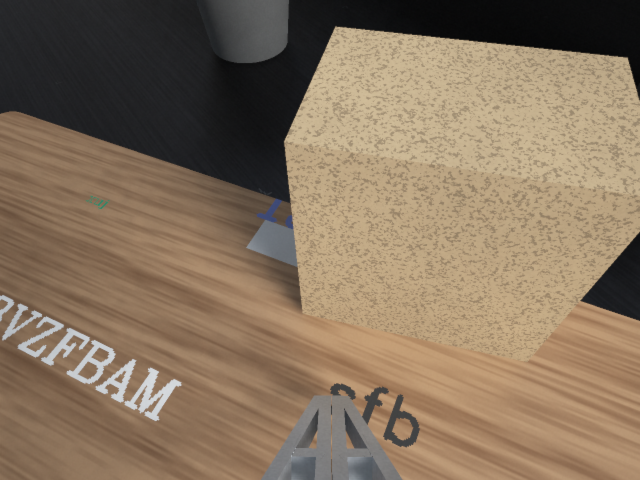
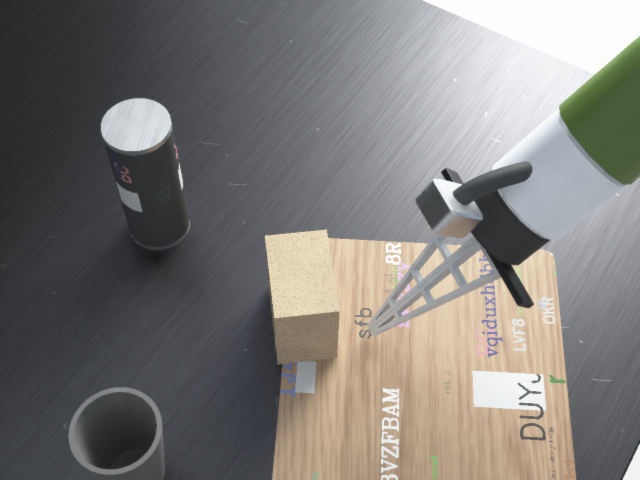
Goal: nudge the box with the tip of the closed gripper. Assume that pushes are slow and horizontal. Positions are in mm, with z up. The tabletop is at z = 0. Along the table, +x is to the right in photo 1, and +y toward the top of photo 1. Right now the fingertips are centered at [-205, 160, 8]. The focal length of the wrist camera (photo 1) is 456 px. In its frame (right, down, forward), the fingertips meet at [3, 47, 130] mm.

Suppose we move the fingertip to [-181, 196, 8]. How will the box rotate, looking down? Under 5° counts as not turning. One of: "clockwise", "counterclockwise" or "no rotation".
no rotation

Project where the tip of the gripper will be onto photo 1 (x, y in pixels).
[402, 295]
